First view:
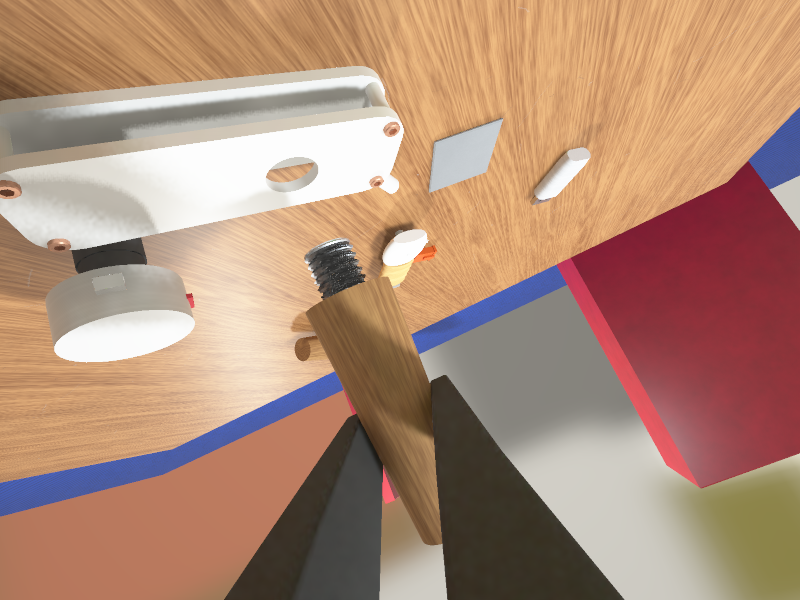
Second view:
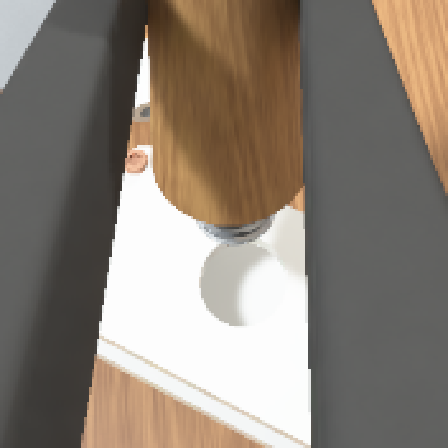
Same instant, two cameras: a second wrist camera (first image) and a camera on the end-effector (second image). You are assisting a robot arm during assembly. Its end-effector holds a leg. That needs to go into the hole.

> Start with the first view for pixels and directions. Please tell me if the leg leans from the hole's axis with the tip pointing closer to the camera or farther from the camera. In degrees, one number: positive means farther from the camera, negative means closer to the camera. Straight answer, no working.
-11
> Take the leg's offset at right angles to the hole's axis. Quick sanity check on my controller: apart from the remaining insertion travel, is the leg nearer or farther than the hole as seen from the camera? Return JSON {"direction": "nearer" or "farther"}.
{"direction": "farther"}
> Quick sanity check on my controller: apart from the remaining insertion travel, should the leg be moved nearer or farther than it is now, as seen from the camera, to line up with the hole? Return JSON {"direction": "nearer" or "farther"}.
{"direction": "nearer"}
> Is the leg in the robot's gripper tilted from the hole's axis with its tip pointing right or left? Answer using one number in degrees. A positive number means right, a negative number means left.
-3
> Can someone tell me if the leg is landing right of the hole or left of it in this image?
It's landing right of it.
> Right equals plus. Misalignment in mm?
1.5 mm
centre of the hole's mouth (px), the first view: (292, 175)
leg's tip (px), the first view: (326, 248)
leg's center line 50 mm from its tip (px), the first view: (392, 394)
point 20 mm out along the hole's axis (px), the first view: (312, 227)
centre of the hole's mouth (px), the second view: (242, 280)
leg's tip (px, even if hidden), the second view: (235, 208)
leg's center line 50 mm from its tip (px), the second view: (225, 23)
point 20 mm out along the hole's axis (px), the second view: (240, 242)
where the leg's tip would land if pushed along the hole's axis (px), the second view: (239, 260)
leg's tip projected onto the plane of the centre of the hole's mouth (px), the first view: (299, 180)
